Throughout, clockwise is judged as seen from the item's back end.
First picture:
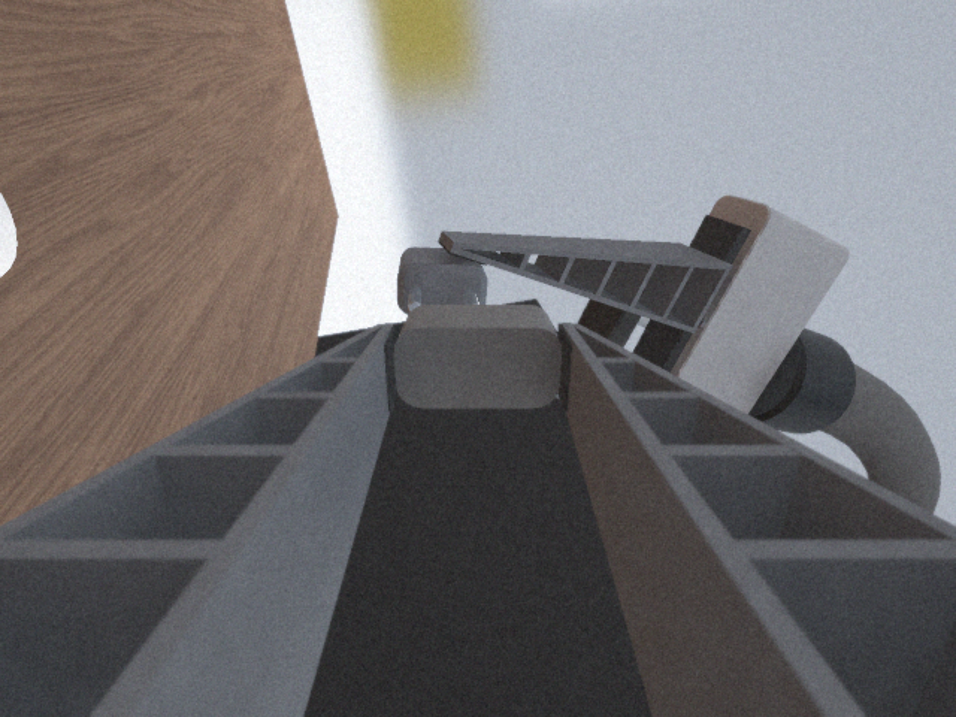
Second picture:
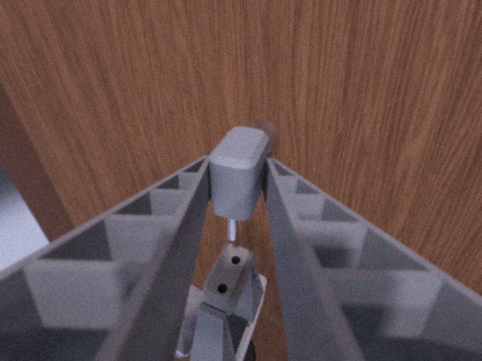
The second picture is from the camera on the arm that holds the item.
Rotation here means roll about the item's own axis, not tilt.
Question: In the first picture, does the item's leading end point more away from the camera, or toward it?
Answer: toward
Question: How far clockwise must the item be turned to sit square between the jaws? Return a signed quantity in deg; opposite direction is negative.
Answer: -17
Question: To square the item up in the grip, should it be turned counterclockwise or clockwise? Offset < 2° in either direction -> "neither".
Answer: counterclockwise
